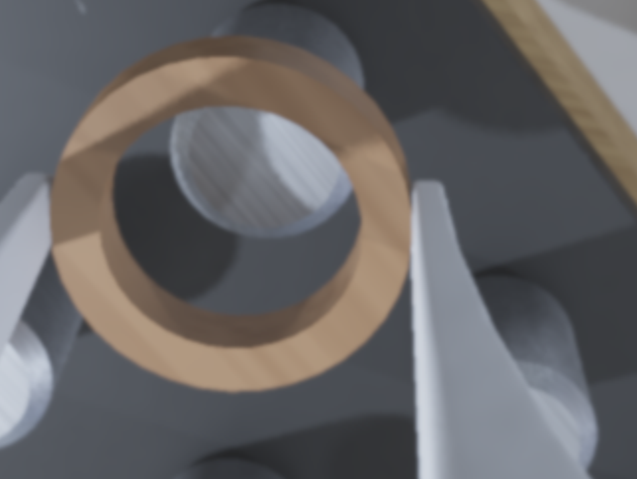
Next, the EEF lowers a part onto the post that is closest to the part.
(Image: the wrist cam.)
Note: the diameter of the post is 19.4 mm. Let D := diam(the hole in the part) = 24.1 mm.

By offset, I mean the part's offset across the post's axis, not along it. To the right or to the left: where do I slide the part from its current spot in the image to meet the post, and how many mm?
To the right, 1.6 mm
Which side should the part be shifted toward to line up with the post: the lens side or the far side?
the lens side
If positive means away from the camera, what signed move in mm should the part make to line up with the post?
-1.5 mm
